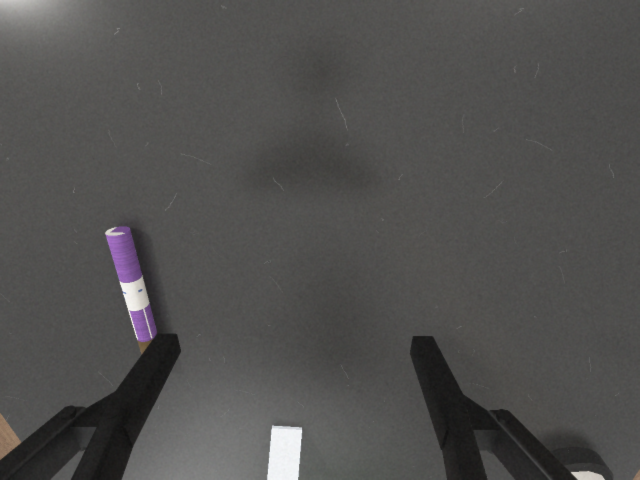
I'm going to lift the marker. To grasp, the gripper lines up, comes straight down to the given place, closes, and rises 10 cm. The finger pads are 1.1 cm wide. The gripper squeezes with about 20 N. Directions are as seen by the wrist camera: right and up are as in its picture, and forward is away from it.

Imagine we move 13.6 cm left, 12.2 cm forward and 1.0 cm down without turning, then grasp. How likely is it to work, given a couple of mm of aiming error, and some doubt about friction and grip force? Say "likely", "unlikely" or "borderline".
borderline

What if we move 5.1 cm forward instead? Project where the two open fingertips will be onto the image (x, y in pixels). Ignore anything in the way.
(214, 317) and (388, 318)

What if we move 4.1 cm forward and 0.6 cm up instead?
(209, 311) and (391, 312)

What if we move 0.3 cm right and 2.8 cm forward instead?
(207, 326) and (402, 328)
